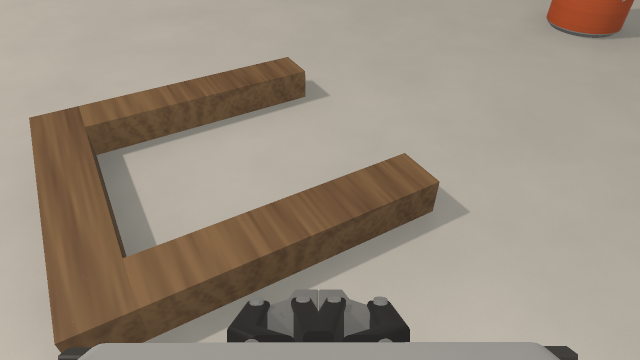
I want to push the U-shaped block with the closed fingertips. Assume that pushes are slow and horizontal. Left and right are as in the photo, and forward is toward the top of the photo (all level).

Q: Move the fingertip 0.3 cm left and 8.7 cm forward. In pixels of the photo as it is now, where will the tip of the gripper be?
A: [314, 169]

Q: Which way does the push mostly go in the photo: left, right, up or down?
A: up

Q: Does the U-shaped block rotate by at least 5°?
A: Yes

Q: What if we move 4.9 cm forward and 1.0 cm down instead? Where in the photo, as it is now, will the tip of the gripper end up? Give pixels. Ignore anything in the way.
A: [318, 235]

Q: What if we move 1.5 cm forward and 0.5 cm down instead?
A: [318, 287]

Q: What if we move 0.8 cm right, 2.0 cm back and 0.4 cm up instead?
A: [340, 358]

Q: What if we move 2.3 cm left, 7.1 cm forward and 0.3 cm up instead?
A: [272, 183]
